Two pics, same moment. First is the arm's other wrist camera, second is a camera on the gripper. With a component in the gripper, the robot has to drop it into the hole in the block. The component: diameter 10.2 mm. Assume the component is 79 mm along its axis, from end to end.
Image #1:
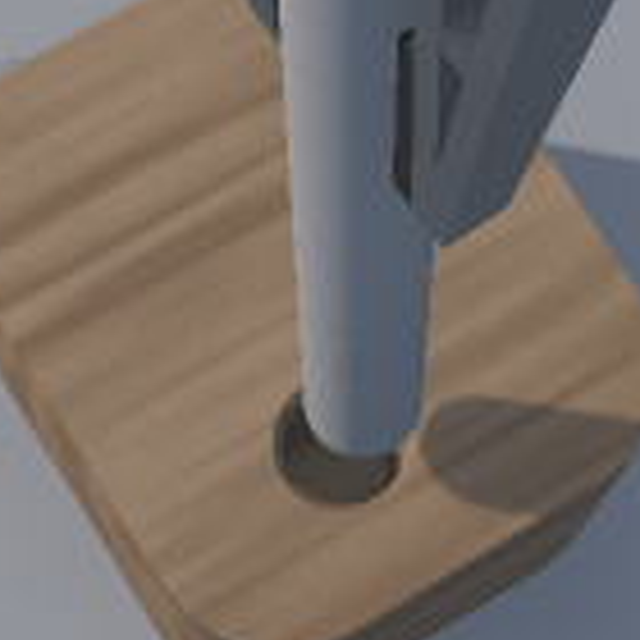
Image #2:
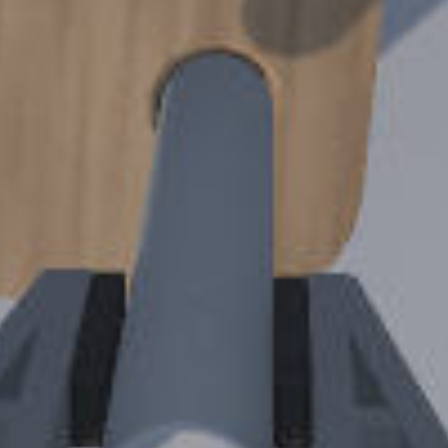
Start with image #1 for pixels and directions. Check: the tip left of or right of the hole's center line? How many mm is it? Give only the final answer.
right, 0.9 mm
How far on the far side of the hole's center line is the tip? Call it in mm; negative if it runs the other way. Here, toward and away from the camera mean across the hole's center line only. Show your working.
Image #1: tip at [363, 402], hole at [344, 442]
Image #2: tip at [217, 108], hole at [216, 106]
Let g be the gap along the axis, d the offset away from image #1's camera, and s the offset to the right in image #1
s ≈ 0.9 mm
In image #1 it looks 3.8 mm out along the axis: 0.27 g + 0.96 d - 0.01 s = 3.8
In image #2 it looks 0.2 mm out along the axis: 0.31 g - 0.86 d - 0.41 s = 0.2
Solving: g = 7.2 mm, d = 1.9 mm
=> 1.9
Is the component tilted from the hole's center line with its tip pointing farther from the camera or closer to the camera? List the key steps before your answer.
Tip at [363, 402]
50 mm back along its center line: [365, 113]
If it were straight, that would be at [413, 183]
The difference has a component of 58.8 px farther from the camera
At about 14.72 px/mm, that's 58.8 / 14.72 = 4.0 mm
Its back end leans asin(4.0 / 50) = 5° that way, so its tip points closer to the camera
=> closer
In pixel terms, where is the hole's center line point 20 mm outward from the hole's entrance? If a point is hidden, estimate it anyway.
[358, 377]
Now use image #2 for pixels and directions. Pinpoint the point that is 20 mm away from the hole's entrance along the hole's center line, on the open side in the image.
[236, 173]
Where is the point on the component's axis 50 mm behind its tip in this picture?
[199, 315]
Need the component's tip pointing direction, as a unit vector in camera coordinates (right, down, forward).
[-0.01, -0.30, 0.95]
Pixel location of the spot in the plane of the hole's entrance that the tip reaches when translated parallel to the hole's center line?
[210, 86]
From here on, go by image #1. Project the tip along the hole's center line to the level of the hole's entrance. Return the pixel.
[358, 424]
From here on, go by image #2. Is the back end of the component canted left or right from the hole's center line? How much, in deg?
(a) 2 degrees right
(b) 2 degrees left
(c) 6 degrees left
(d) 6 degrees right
c
